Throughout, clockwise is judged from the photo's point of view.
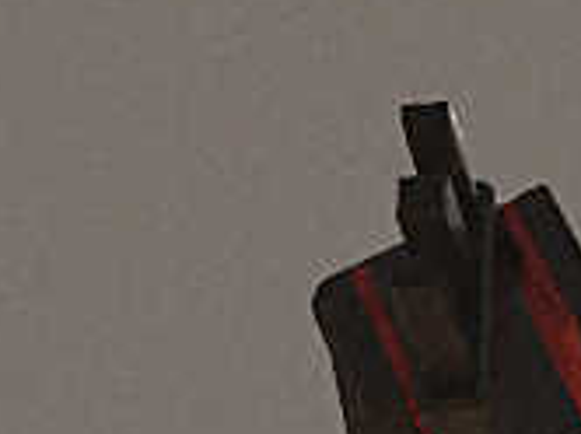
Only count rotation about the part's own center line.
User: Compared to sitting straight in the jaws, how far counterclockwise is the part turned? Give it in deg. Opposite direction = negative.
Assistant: -24.0
